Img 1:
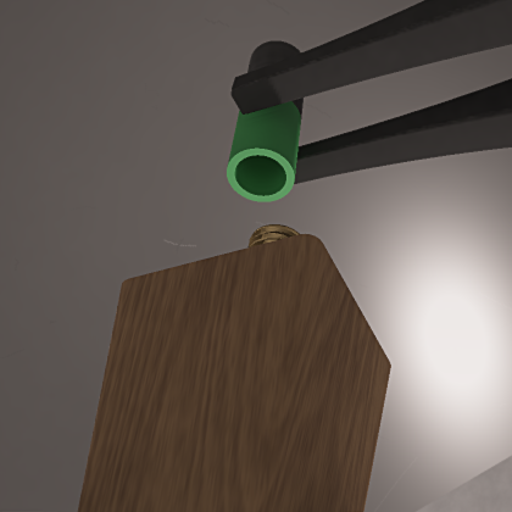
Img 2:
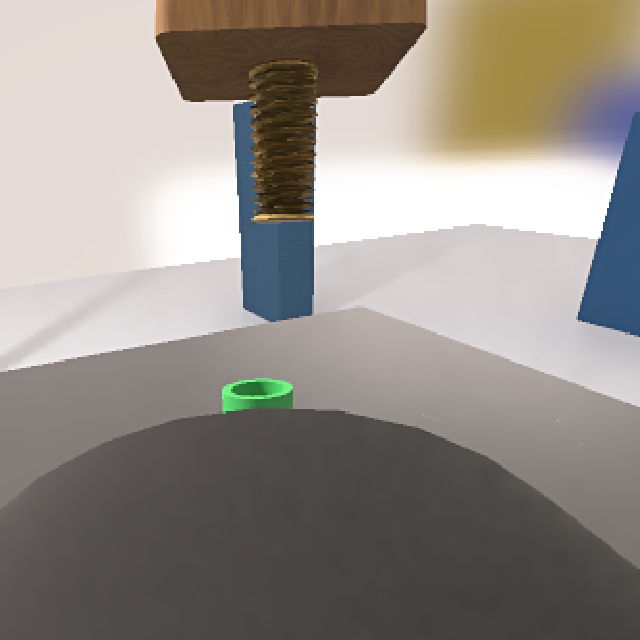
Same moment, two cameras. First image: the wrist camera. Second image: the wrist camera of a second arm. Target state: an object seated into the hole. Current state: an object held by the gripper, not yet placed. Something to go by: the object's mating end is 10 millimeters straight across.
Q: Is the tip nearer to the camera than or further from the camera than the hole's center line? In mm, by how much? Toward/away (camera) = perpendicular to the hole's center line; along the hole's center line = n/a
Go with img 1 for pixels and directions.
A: nearer, 9.3 mm
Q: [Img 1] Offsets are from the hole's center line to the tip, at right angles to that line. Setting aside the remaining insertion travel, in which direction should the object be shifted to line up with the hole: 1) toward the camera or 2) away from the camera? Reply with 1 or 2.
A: 2
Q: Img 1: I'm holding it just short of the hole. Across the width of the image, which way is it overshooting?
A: To the right.
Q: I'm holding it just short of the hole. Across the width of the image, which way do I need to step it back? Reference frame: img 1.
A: To the left.
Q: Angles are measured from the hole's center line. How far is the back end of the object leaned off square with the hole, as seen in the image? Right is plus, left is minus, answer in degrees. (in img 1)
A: -3°
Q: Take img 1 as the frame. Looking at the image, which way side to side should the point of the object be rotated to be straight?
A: Left
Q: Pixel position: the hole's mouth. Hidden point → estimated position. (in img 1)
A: (260, 176)
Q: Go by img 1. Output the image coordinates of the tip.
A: (278, 244)
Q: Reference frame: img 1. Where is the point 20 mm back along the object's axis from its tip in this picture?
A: (261, 333)
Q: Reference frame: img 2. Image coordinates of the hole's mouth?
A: (257, 388)
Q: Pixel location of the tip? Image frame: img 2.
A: (283, 221)
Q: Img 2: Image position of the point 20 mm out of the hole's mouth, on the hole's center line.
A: (252, 278)
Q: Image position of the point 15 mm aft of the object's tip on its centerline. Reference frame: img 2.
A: (283, 104)
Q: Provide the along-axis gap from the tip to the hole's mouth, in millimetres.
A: 28.8 mm
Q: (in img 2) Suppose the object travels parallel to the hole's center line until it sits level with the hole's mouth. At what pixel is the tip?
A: (286, 401)
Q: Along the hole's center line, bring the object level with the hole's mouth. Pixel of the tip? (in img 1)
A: (290, 143)
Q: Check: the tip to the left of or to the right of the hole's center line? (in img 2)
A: right
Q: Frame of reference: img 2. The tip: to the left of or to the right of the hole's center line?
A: right
